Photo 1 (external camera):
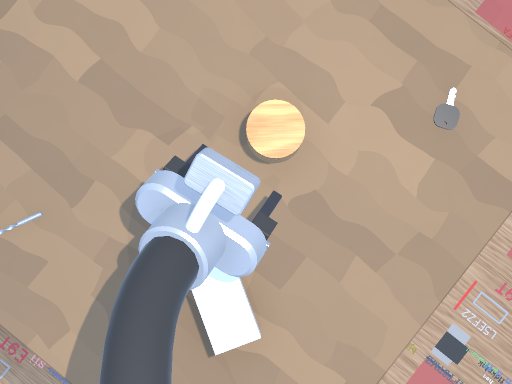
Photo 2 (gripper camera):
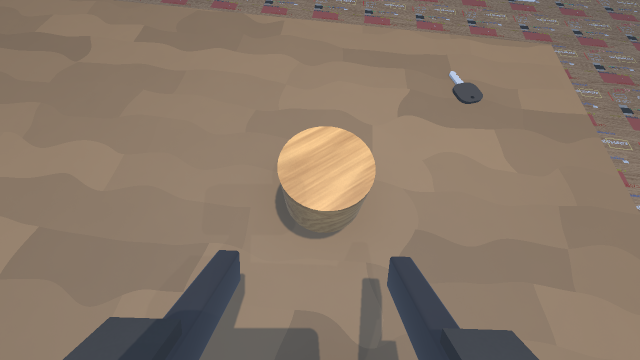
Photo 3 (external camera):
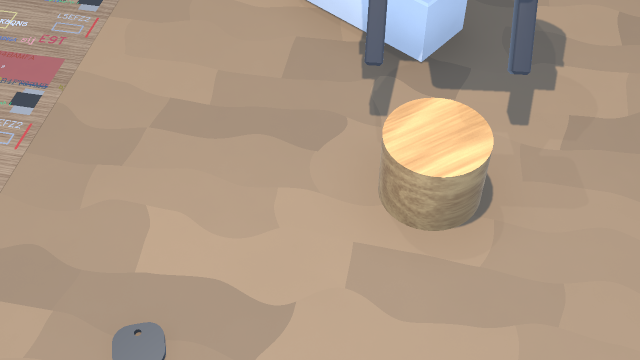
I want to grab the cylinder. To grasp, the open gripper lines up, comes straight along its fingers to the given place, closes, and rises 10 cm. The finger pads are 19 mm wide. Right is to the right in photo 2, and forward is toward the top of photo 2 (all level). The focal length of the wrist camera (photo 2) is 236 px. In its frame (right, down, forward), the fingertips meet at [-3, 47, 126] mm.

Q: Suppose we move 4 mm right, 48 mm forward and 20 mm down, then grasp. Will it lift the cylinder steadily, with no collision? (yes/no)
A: yes
